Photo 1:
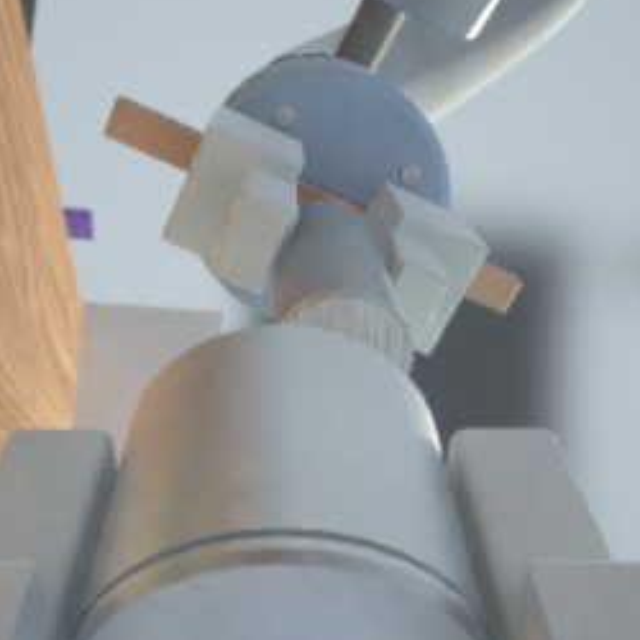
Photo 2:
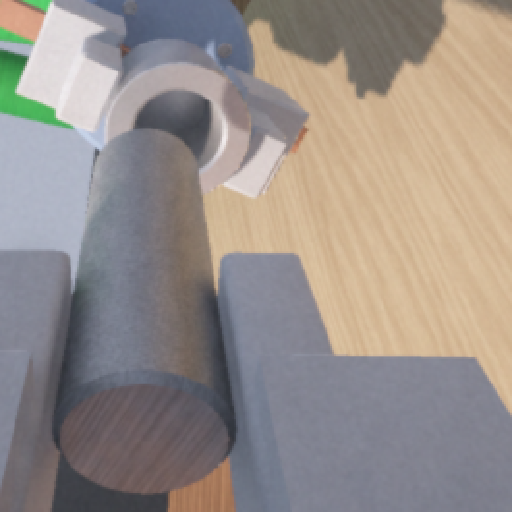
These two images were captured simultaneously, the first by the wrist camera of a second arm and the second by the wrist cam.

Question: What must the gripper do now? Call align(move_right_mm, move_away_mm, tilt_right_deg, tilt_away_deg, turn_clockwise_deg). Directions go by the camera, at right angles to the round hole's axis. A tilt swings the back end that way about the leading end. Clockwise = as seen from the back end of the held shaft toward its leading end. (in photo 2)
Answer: align(8.7, 3.1, 6, -7, 0)
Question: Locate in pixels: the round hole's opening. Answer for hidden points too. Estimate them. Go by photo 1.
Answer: [281, 453]
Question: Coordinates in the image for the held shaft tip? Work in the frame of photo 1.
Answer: [343, 357]
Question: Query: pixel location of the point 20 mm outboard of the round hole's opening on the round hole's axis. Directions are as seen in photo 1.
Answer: [281, 356]
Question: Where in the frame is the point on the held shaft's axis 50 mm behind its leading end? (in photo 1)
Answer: [326, 254]
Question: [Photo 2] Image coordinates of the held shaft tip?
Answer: [145, 173]
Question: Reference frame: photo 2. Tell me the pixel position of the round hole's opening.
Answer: [178, 134]
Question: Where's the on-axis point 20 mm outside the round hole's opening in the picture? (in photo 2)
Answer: [190, 168]
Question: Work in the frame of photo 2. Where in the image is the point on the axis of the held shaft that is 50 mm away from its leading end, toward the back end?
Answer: [144, 390]
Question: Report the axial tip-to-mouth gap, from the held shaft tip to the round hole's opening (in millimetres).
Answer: 24.2 mm
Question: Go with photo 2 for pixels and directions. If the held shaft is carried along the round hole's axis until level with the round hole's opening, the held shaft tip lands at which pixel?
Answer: [139, 132]
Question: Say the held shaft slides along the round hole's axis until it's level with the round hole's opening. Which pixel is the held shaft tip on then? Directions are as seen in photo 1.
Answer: [357, 474]
